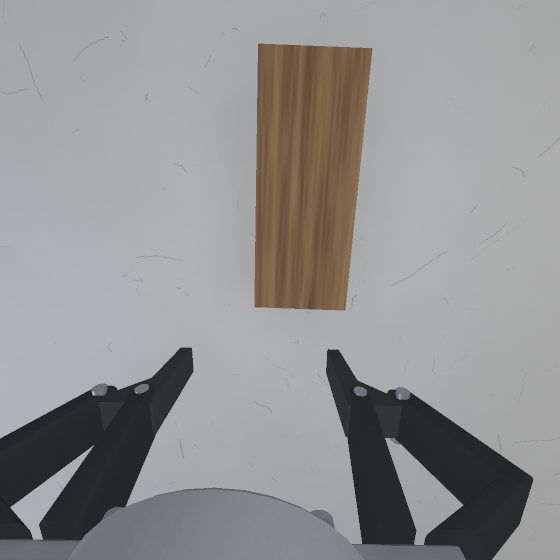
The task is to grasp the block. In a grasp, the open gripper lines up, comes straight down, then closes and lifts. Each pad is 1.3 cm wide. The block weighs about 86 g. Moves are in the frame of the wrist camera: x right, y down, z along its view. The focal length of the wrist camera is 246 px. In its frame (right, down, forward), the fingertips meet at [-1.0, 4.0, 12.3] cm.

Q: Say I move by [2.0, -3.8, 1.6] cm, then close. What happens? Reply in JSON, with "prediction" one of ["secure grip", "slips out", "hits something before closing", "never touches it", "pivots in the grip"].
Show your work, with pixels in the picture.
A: Open fingertips: [237, 283] and [356, 285]
Their height above the table: 1.0 cm
Way in: clear.
The fingers overlap it by 1.9 cm from their tips.
Width at the pads: 4.5 cm
Once gripped, the pads press on it head-on.
Weight: about 86 g
Center of mass: [303, 195], 4.7 cm horizontally from the middle of where it's gripped
The pads can hold that.
Answer: {"prediction": "secure grip"}
